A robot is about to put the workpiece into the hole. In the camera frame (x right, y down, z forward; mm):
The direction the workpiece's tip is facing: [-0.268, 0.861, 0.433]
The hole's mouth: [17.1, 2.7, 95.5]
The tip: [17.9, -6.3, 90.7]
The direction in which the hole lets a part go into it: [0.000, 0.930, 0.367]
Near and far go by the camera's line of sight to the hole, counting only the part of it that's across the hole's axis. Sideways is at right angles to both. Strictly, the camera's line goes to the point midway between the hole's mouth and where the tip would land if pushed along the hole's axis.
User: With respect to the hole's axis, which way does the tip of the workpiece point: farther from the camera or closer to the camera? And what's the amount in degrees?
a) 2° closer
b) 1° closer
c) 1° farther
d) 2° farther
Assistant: d
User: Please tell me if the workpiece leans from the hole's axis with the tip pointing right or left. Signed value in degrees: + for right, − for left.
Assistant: -16
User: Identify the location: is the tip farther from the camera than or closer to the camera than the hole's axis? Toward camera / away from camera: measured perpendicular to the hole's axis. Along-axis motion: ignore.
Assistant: closer
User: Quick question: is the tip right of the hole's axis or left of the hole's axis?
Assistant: right
